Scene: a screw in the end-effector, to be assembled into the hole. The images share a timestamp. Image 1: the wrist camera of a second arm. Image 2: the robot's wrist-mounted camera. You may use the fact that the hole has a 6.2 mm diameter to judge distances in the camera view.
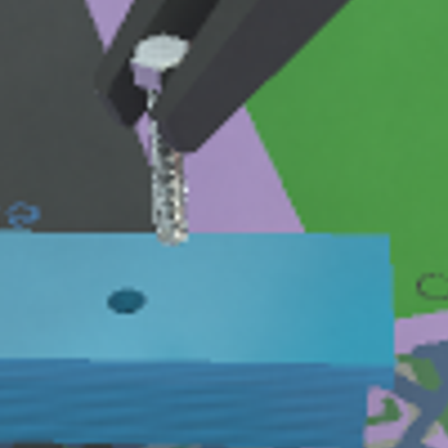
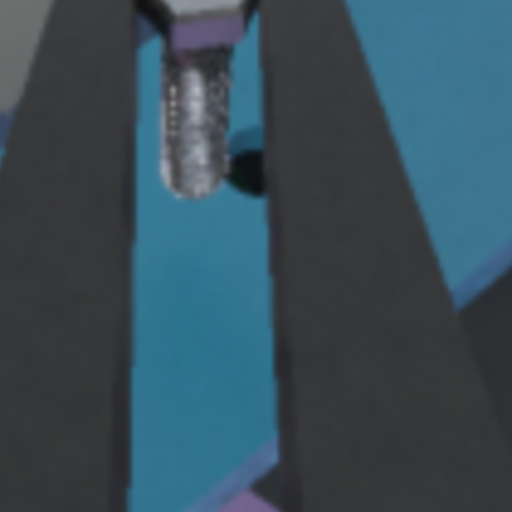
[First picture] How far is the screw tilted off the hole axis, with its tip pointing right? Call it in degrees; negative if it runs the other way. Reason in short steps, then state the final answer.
Tip at (172, 236)
30 mm back along its center line: (162, 69)
If it were straight, that would be at (168, 69)
The difference has a component of 6.1 px left
At about 7.01 px/mm, that's 6.1 / 7.01 = 0.9 mm
Its top leans asin(0.9 / 30) = 2° that way, so its tip points right
So: 2
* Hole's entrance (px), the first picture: (126, 301)
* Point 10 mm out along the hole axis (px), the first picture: (124, 252)
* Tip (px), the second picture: (193, 170)
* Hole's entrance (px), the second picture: (257, 161)
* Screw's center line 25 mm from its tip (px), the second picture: (197, 22)
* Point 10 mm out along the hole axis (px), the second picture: (259, 113)
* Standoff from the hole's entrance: 12.3 mm
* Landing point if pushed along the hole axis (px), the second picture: (194, 227)
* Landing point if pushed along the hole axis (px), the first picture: (173, 297)
